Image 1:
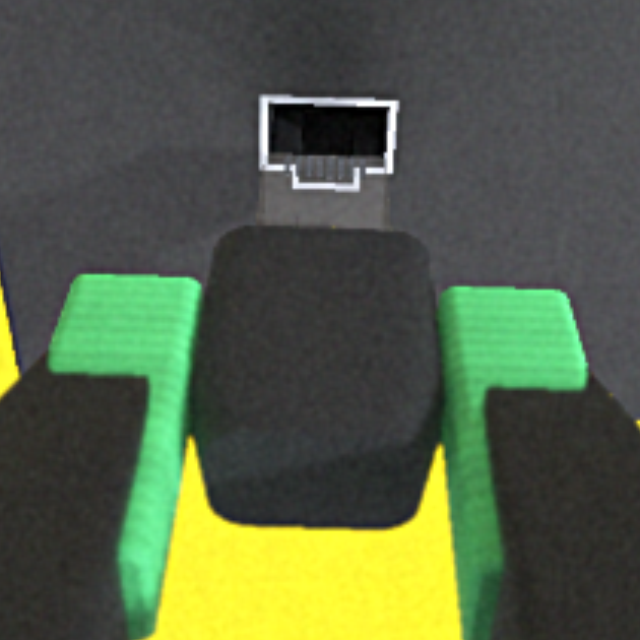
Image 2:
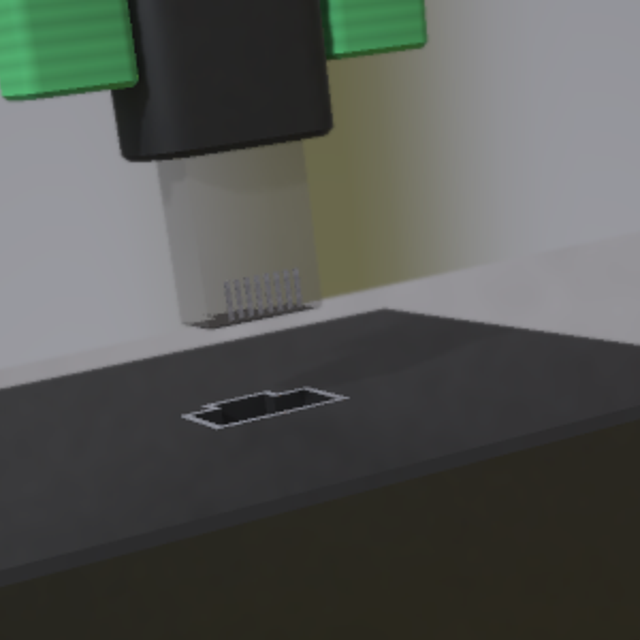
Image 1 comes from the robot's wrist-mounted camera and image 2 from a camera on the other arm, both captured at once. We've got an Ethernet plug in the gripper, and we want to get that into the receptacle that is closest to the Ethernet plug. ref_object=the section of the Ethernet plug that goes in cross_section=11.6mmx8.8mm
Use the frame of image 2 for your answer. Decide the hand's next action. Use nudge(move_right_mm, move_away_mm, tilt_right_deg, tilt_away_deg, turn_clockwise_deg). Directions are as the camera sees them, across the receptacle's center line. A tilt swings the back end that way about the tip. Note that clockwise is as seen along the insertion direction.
nudge(0.0, -0.3, 0, 0, 0)
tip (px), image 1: (324, 183)
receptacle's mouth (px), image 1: (327, 135)
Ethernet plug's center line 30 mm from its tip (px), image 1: (316, 410)
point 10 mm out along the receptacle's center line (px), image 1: (326, 189)
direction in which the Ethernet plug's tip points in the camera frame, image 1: [0.01, -0.57, 0.82]
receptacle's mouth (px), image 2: (263, 407)
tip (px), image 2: (251, 316)
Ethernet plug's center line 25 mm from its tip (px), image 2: (212, 29)
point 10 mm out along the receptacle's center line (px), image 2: (249, 301)
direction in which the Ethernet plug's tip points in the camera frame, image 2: [0.13, 0.93, 0.35]
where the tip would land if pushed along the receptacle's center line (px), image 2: (264, 406)
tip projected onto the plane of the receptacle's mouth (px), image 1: (326, 137)
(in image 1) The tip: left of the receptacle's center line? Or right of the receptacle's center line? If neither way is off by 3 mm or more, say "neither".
neither
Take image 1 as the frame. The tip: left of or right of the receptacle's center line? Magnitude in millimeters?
left, 0.1 mm
